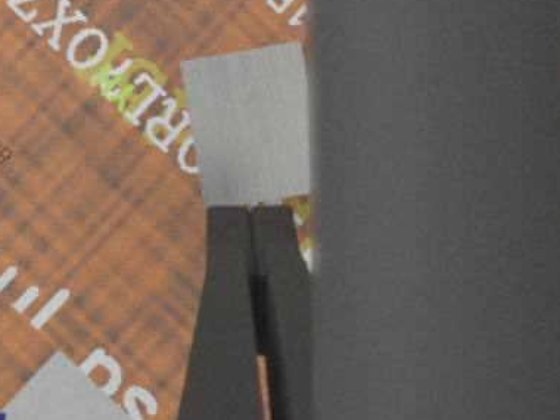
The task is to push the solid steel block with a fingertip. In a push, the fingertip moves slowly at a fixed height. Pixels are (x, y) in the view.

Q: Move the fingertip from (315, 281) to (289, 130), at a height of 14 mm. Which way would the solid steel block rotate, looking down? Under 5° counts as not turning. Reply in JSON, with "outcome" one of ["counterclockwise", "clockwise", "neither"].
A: {"outcome": "counterclockwise"}

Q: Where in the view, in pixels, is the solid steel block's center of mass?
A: (250, 124)

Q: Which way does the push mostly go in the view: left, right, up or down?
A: up
